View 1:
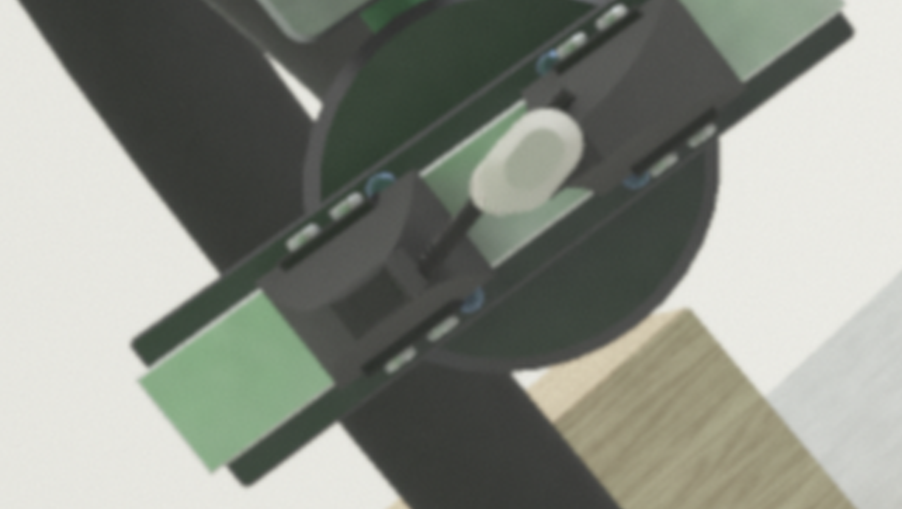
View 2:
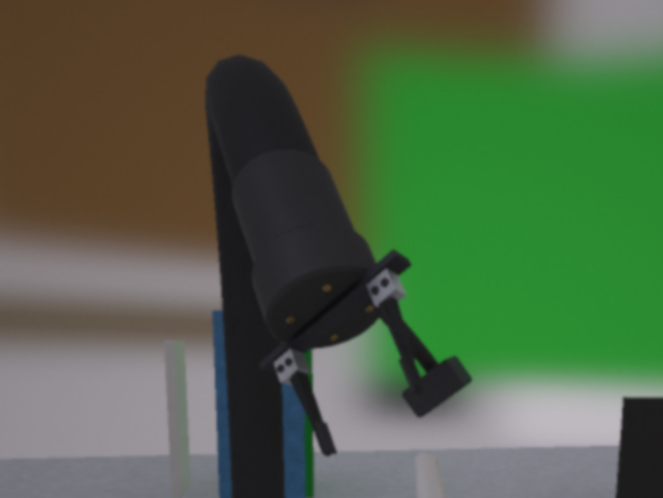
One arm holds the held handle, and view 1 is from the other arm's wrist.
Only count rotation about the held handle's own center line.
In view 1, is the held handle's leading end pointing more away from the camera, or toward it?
Toward
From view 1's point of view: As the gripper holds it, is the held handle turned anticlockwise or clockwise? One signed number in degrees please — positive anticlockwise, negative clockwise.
15.8
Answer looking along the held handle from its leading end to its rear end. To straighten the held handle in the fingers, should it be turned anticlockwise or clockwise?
Clockwise
